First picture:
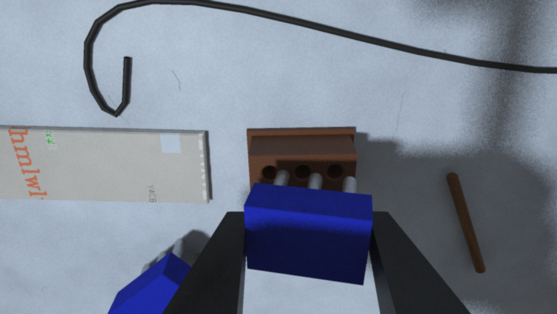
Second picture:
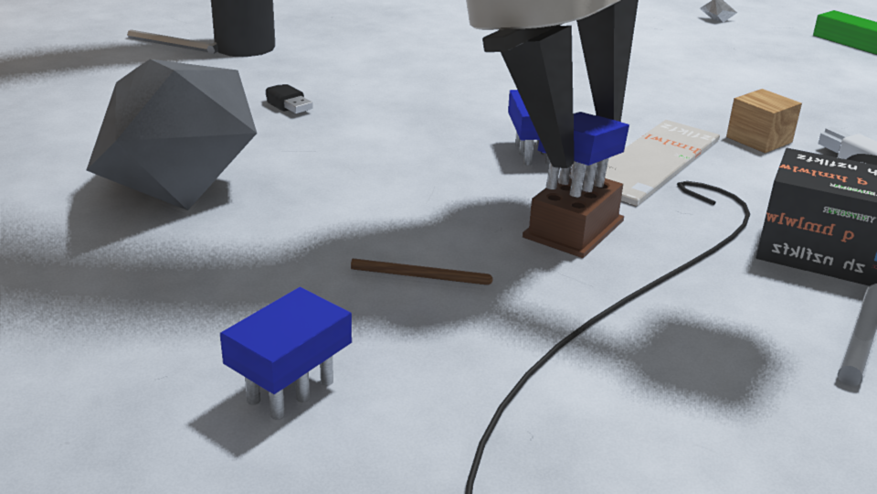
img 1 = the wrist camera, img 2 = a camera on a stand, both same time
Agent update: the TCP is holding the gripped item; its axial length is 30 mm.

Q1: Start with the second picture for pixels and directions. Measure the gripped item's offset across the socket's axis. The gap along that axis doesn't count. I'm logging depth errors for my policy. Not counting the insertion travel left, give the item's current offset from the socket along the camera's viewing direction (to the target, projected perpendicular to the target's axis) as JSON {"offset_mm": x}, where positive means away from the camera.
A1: {"offset_mm": -4.1}

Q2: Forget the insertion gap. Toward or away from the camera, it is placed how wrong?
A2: Too much toward the camera

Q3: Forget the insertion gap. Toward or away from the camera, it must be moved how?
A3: Away from the camera

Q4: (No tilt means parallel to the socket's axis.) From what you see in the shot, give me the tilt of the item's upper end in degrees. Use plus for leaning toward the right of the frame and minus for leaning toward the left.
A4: 4°

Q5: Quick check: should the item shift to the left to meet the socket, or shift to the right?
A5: It should shift to the right.

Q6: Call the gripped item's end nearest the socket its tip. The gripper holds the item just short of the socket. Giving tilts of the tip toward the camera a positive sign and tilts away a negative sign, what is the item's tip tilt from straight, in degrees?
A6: +10°

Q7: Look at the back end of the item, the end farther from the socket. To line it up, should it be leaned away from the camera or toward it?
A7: Toward it
